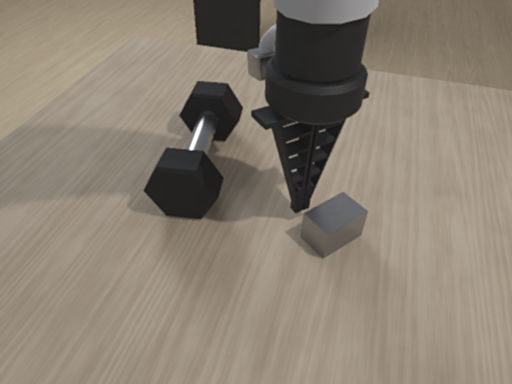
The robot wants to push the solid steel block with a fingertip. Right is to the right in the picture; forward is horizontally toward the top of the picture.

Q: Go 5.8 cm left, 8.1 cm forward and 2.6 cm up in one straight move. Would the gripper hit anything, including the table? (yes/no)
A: no
